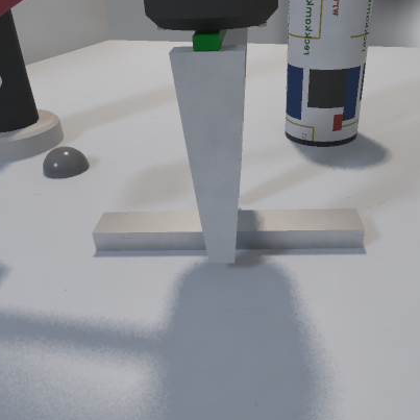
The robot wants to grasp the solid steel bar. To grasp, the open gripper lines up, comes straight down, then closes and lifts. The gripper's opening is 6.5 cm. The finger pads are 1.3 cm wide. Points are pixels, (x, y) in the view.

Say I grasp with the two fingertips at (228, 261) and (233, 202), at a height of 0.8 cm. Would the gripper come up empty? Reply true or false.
false
